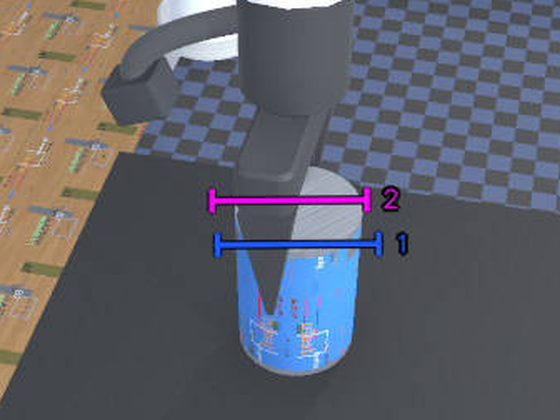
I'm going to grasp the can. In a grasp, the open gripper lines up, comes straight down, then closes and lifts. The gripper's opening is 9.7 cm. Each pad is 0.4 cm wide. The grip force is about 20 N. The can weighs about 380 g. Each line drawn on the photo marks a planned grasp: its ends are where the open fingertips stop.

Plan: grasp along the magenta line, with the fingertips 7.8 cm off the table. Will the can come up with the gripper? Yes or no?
No
